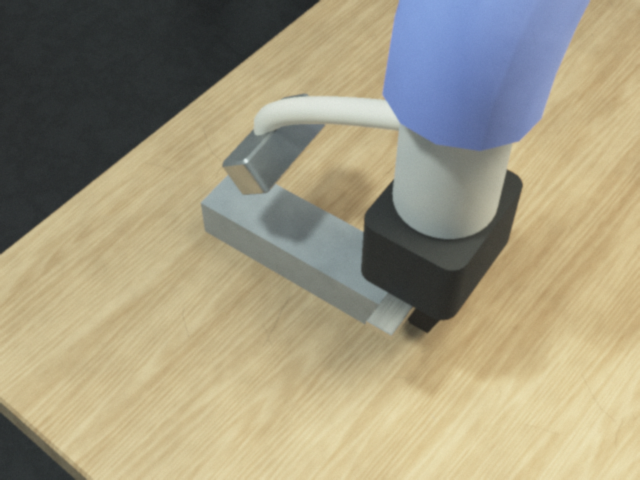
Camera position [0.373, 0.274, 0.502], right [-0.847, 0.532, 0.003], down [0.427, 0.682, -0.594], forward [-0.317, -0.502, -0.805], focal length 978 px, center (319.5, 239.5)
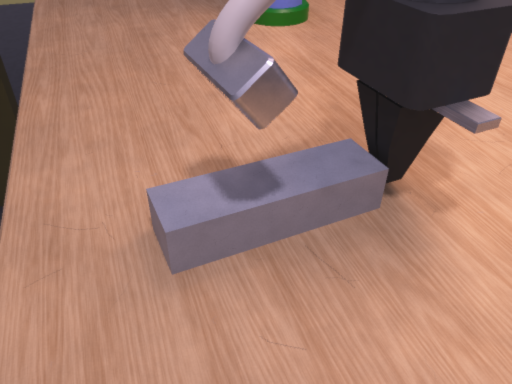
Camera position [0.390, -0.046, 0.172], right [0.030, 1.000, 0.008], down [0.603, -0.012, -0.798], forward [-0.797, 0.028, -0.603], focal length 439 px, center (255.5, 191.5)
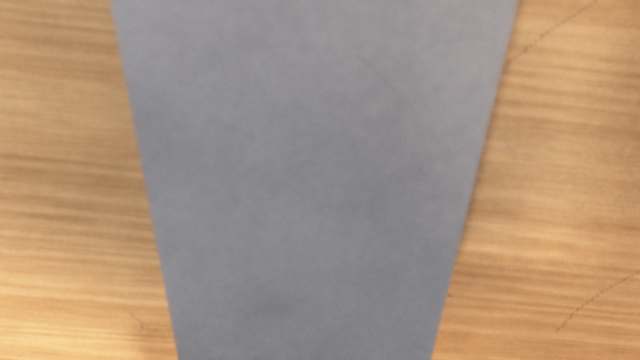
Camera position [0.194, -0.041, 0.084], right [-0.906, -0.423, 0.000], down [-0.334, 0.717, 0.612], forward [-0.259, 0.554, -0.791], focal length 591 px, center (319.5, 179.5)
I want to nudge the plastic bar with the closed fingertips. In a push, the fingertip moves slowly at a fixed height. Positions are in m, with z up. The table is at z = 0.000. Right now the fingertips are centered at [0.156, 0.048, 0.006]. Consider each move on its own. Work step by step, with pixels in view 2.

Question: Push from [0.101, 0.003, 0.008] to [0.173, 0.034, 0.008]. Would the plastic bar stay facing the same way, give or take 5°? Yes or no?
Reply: Center of mass: [270, 199]
Path: [308, 132] to [371, 190]
Looking along the push, its line passes 0.065 m left of the center of mass.
Pushing on the left turns it clockwise.
Answer: No

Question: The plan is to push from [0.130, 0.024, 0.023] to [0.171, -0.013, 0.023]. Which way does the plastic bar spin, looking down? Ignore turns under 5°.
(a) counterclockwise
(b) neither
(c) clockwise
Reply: Center of mass: [270, 199]
Path: [344, 135] to [297, 169]
Looking along the push, its line passes 0.001 m left of the center of mass.
The fingertip meets that side 65° from head-on, so it slides along it, and the force ends up left of the center of mass.
That turns it clockwise.
Answer: c

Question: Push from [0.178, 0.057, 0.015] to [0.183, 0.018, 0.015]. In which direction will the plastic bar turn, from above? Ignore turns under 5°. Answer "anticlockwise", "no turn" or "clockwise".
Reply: Center of mass: [270, 199]
Path: [413, 184] to [351, 190]
The line of the push goes through the center of mass.
That leaves almost no lever to turn it.
Answer: no turn

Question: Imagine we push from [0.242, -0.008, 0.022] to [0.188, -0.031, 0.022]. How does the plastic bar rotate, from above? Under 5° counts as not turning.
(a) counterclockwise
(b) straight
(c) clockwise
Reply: Center of mass: [270, 199]
Path: [324, 253] to [270, 187]
The line of the push goes through the center of mass.
That leaves almost no lever to turn it.
Answer: b

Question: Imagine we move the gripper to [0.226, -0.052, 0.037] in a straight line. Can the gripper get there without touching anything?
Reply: Path of the gripper's tip: [386, 176] to [231, 209]
Height above the table: 0.006 m to 0.037 m
After 0.007 m, a finger hits the plastic bar at [369, 153].
Answer: No

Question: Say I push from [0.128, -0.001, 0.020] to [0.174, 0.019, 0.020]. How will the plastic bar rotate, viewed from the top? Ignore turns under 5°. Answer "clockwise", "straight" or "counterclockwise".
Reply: Center of mass: [270, 199]
Path: [309, 137] to [350, 175]
Looking along the push, its line passes 0.051 m left of the center of mass.
Pushing on the left turns it clockwise.
Answer: clockwise

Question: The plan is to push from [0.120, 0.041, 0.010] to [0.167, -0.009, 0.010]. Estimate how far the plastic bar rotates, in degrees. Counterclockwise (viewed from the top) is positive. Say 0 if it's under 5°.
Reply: Center of mass: [270, 199]
Path: [363, 143] to [302, 182]
Looking along the push, its line passes 0.002 m right of the center of mass.
The fingertip meets that side 70° from head-on, so it slides along it, and the force ends up left of the center of mass.
That turns it clockwise.
Answer: -15

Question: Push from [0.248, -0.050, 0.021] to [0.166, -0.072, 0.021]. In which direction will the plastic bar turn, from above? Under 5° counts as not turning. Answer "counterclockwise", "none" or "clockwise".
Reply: Center of mass: [270, 199]
Path: [235, 266] to [200, 167]
Looking along the push, its line passes 0.035 m left of the center of mass.
Pushing on the left turns it clockwise.
Answer: clockwise
